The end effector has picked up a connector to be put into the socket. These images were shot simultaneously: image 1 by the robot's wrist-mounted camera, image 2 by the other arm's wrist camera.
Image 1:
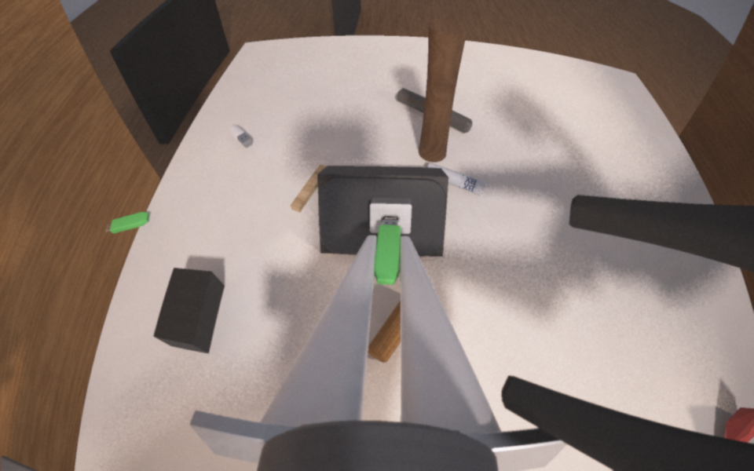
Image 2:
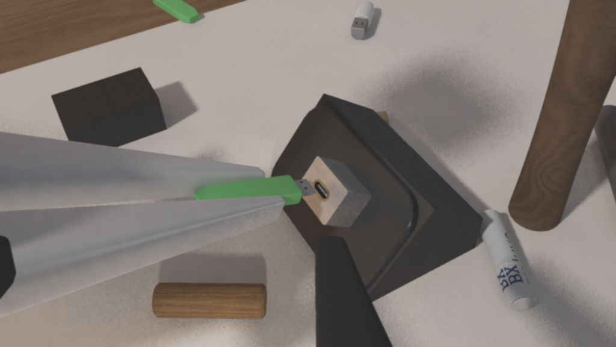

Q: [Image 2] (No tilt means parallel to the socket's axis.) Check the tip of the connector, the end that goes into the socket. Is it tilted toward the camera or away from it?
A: Toward the camera

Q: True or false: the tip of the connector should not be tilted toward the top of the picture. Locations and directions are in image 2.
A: True
